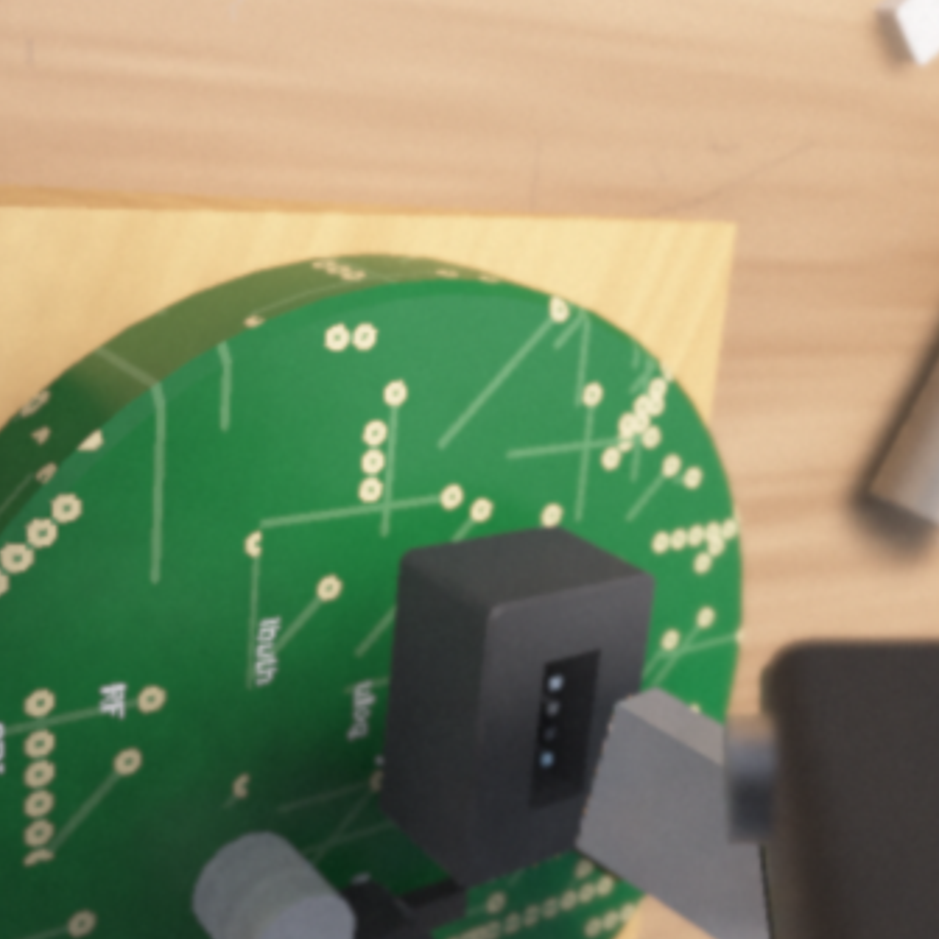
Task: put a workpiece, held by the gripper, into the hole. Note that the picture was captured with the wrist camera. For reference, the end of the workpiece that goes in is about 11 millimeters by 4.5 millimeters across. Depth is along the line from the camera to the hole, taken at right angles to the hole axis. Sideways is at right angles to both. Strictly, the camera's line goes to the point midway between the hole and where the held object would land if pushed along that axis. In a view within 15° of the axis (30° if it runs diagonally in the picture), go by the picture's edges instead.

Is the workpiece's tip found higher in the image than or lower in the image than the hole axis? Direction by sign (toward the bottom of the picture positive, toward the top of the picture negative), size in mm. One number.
0.0

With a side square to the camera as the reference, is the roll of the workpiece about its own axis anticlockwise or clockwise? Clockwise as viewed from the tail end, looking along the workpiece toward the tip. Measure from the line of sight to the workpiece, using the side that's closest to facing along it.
Anticlockwise

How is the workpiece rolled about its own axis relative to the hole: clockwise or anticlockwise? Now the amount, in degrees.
Clockwise, 5 degrees

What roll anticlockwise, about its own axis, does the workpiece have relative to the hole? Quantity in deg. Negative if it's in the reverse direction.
-5

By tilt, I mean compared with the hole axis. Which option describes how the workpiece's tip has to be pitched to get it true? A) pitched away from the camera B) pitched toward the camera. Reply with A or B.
A

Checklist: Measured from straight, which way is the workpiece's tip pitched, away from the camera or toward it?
The tip is pitched 14° toward the camera.
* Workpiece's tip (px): [613, 764]
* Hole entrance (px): [564, 730]
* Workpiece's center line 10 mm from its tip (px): [733, 840]
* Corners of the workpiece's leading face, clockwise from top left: [614, 701], [652, 685], [612, 823], [573, 844]
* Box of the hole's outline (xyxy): [527, 648, 601, 813]
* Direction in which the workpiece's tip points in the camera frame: [-0.79, -0.36, 0.50]
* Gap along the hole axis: 5.4 mm
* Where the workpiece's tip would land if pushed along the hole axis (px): [563, 730]
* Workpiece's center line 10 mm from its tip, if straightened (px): [715, 835]
